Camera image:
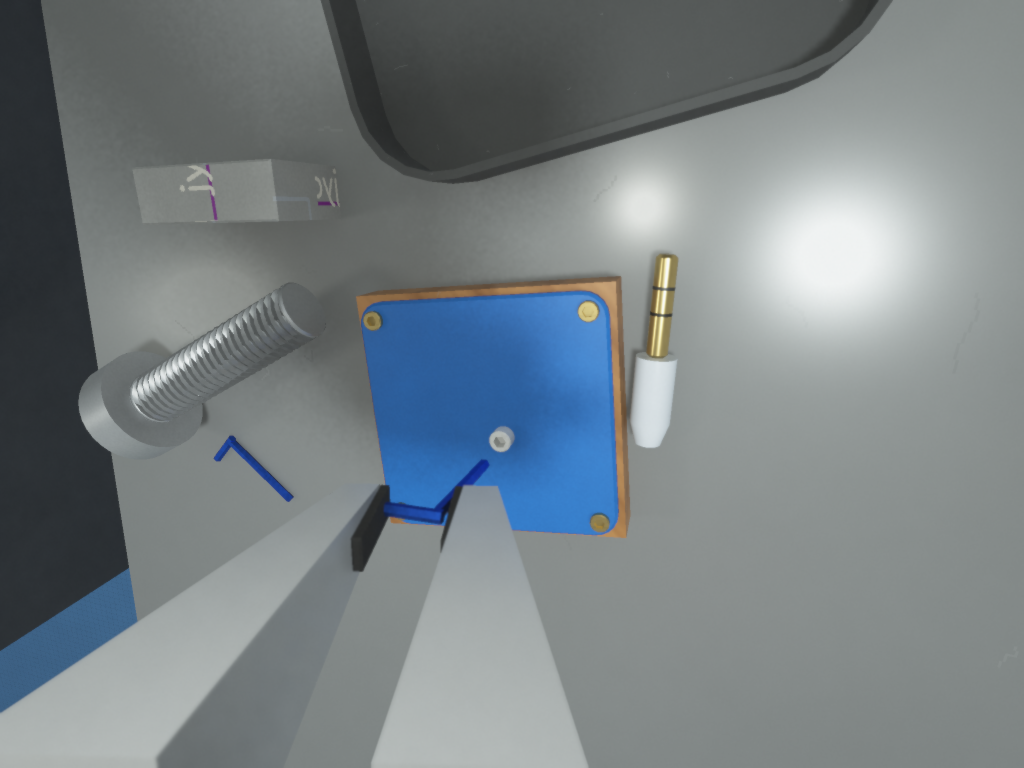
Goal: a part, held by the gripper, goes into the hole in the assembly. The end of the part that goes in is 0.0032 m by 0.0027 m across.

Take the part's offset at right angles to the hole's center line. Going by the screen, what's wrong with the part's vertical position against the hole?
It's high
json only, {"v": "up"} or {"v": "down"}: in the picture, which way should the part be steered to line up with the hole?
{"v": "down"}
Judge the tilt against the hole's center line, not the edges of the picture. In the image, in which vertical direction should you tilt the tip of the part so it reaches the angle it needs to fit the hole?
Up
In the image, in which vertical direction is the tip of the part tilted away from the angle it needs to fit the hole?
Down
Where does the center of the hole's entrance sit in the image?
(499, 442)
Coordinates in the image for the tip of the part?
(484, 464)
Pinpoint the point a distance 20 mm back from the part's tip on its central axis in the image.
(458, 492)
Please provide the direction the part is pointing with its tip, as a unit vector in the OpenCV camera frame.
[0.27, -0.20, 0.94]
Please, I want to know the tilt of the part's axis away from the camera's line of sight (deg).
27 deg
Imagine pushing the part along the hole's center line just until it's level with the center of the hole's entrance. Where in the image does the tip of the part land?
(507, 435)
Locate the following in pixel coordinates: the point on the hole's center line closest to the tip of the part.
(475, 471)
